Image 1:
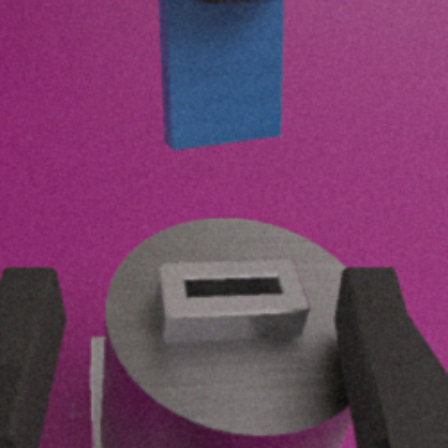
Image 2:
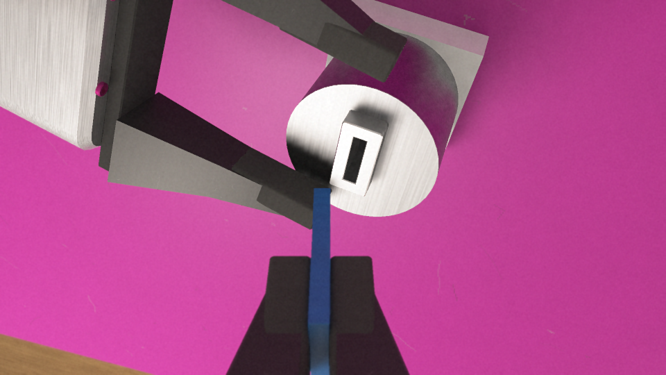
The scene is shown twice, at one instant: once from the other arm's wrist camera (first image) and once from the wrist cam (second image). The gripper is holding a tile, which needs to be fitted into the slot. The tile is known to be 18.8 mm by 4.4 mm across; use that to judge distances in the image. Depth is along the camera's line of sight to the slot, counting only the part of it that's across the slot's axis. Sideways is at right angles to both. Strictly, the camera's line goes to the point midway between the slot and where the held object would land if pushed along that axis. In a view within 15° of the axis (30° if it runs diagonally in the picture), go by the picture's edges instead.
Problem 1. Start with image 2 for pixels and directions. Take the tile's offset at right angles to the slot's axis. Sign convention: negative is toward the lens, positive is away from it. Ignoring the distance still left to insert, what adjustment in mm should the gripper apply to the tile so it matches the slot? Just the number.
6.9

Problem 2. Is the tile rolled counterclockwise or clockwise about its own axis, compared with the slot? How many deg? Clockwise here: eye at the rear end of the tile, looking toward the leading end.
counterclockwise, 10.5°

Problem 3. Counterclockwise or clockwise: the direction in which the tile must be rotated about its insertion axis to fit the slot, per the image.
clockwise

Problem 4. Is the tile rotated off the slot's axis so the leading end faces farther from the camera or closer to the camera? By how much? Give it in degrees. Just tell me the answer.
farther, 8.4°

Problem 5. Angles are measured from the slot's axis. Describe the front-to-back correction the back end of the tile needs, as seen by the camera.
Leaning away from the camera

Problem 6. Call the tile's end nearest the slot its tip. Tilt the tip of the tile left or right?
Right

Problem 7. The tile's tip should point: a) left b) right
b

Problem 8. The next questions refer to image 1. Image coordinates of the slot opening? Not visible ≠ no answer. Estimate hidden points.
(233, 285)

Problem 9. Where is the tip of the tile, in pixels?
(223, 140)

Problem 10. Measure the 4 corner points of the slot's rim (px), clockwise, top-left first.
(184, 278), (277, 275), (283, 293), (187, 296)

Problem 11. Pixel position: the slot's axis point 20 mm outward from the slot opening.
(250, 208)

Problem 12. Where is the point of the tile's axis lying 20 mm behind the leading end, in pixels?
(222, 14)

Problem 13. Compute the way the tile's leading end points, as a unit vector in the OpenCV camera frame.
[0.01, 0.93, 0.36]

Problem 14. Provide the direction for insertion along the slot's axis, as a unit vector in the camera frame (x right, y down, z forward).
[-0.13, 0.78, 0.61]

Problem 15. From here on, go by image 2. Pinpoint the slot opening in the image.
(354, 161)

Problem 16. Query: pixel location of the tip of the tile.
(322, 213)

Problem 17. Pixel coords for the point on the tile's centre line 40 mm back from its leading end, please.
(319, 332)

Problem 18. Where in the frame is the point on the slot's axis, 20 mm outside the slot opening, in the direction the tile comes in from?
(335, 198)

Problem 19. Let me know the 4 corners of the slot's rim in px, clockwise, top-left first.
(353, 136), (366, 141), (355, 183), (342, 179)

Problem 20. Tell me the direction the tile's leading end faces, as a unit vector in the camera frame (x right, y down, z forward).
[0.00, -0.62, 0.78]

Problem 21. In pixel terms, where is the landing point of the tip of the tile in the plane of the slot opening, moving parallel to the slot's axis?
(358, 145)

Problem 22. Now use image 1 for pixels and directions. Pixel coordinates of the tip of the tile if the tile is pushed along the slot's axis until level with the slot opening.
(198, 286)

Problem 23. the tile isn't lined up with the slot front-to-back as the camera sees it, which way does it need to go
back, away from the camera

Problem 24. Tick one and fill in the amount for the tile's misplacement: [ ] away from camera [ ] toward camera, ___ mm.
Toward camera, 2.0 mm

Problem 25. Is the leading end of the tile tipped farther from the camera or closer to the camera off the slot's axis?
closer

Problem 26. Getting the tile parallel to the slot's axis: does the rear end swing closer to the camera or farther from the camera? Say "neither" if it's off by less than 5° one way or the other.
closer
